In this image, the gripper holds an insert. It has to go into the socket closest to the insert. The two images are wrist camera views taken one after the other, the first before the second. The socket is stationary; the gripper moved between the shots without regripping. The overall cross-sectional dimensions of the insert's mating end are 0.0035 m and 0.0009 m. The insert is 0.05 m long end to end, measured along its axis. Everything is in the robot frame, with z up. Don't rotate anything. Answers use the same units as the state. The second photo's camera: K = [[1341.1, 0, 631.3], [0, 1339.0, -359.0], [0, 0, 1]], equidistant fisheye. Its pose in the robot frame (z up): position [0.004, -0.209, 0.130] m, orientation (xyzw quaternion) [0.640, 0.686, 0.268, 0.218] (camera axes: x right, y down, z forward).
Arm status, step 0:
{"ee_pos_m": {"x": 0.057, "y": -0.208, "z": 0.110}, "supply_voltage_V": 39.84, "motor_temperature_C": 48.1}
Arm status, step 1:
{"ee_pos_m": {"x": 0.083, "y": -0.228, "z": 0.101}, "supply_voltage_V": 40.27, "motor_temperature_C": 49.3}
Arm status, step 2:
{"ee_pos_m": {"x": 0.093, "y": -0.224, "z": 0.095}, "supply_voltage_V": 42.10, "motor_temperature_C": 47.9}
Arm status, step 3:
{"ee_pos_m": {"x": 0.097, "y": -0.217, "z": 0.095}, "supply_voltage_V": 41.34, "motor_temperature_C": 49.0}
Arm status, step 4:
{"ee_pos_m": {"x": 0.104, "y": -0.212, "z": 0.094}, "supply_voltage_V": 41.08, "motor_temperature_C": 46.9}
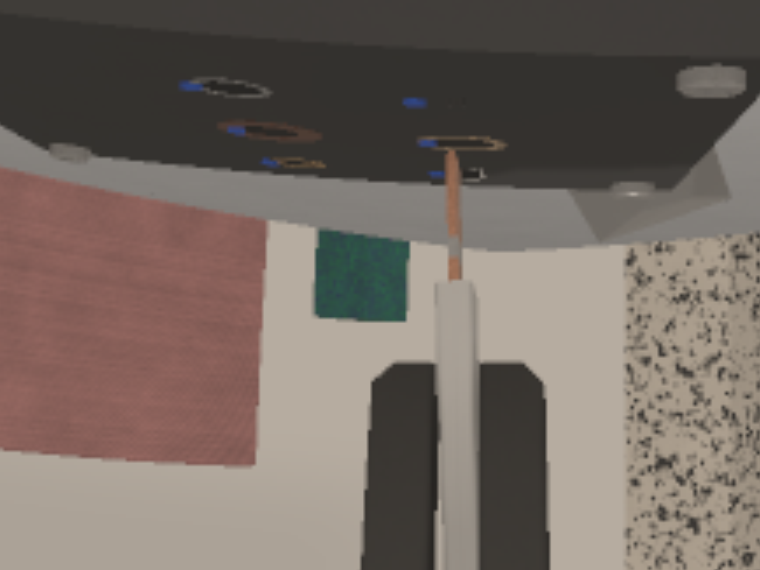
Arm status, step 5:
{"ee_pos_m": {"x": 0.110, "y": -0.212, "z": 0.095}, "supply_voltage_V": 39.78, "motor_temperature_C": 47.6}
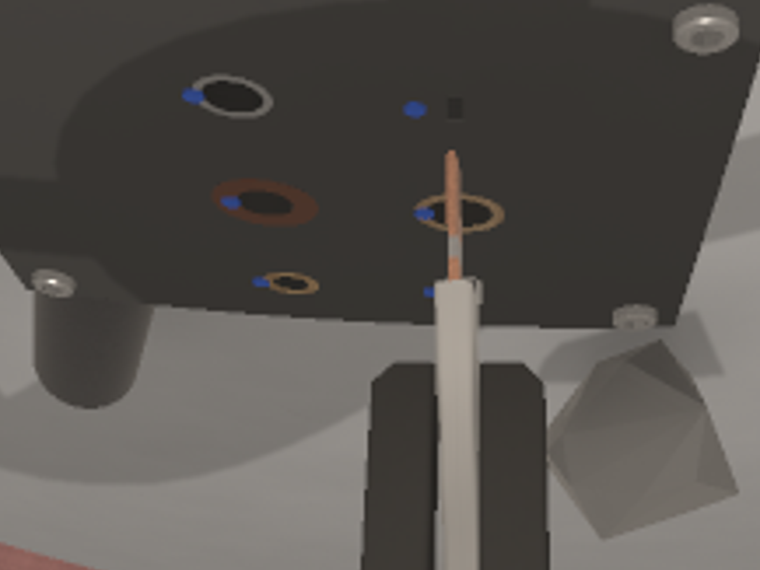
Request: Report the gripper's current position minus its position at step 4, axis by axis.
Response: {"x": 0.006, "y": 0.000, "z": 0.001}
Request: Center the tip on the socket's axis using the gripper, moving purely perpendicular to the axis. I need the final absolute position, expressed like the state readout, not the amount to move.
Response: {"x": 0.110, "y": -0.212, "z": 0.095}
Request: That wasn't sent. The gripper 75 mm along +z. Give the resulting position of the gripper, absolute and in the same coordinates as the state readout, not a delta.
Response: {"x": 0.110, "y": -0.212, "z": 0.170}
